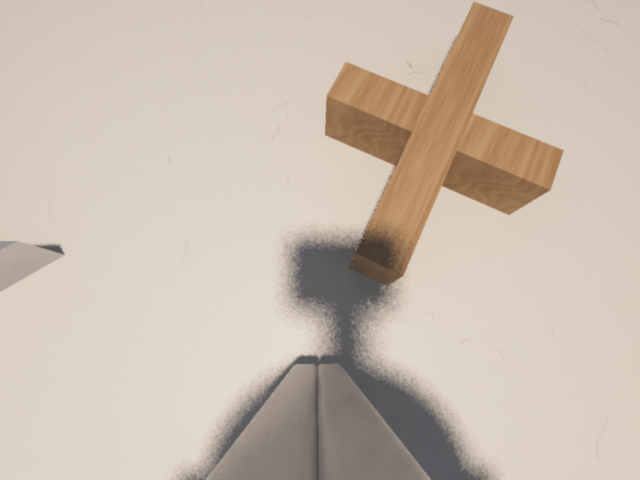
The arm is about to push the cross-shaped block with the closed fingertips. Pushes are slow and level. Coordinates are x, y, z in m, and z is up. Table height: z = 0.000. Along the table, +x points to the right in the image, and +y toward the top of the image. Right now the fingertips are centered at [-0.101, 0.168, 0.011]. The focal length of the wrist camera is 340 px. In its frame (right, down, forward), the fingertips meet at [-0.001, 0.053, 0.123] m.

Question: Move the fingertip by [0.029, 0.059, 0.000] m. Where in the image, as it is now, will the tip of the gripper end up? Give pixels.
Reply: [388, 228]

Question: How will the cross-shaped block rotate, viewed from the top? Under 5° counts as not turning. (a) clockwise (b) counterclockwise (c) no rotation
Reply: c

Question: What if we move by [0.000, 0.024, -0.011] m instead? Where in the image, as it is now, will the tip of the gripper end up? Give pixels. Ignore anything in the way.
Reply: [317, 317]

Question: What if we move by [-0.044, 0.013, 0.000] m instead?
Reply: [198, 348]

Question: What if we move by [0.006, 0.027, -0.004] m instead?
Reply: [333, 309]
